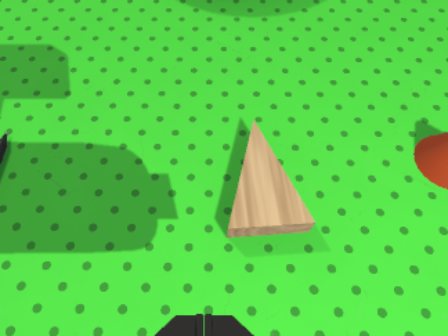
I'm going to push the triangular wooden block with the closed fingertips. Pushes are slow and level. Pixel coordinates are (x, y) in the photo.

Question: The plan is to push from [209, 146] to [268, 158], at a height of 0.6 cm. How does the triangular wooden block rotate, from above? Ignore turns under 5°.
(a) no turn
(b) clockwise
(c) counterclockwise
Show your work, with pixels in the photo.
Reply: In the photo, it goes mostly right.
The center of mass is at [263, 192].
The push's line passes above the center of mass.
Pushing right, above the center of mass, turns it clockwise.
Answer: b
